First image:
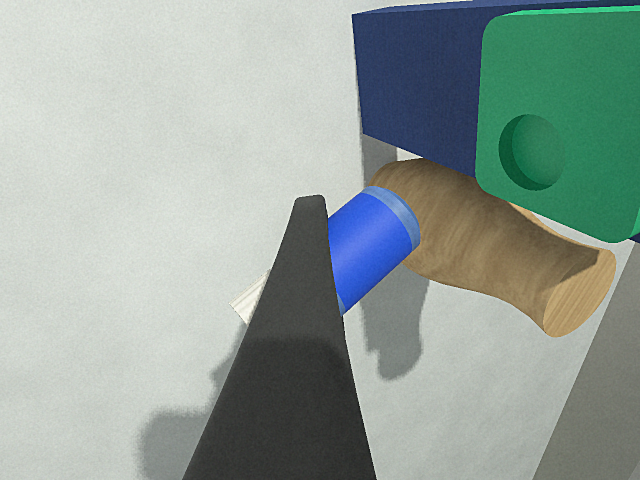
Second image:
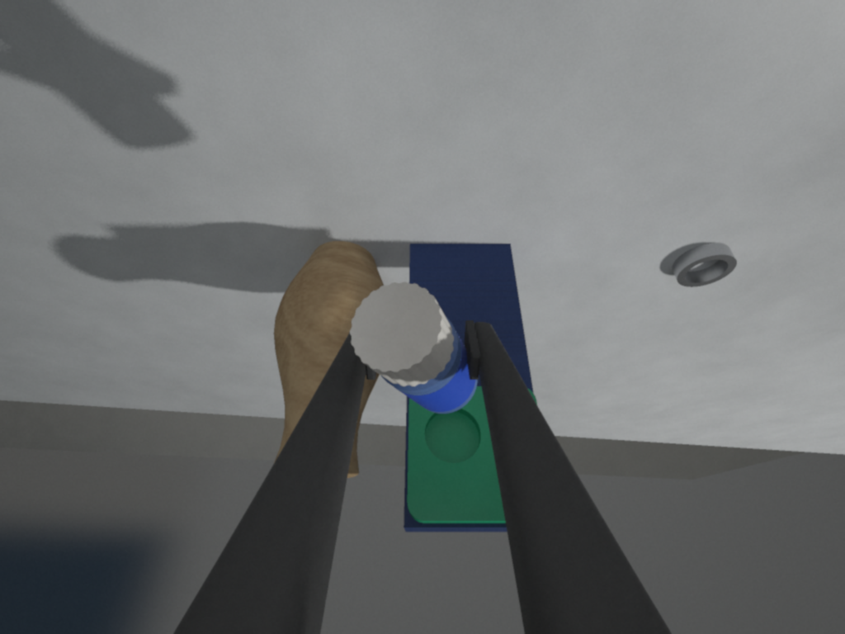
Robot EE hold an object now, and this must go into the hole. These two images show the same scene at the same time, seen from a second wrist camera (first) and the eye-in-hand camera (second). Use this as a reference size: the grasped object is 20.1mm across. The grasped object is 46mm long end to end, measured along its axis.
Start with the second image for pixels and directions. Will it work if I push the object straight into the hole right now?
No. Swing the object's tail end 13° right and 12° farther from the camera, pivoting on its leading end. Shift the object 0.56 cm right and 0.29 cm closer to the camera. Then slide it straight in.
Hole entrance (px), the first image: (529,153)
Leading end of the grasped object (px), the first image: (395,213)
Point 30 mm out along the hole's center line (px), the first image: (443,186)
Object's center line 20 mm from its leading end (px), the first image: (339,261)
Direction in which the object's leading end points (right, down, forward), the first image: [0.74, -0.61, 0.27]
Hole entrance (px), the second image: (452,433)
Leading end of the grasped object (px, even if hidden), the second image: (444,380)
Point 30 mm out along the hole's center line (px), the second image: (458,407)
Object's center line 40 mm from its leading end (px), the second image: (404,335)
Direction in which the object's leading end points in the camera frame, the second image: [0.26, 0.38, 0.89]
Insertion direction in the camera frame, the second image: [0.00, 0.53, 0.85]
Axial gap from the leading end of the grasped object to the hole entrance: 4.21 cm
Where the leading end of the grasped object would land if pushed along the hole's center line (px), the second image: (439,423)
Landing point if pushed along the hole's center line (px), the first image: (515,166)
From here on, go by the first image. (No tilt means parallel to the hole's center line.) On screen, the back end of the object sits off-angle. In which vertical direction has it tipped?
Down
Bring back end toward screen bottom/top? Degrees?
Toward screen top, 18°
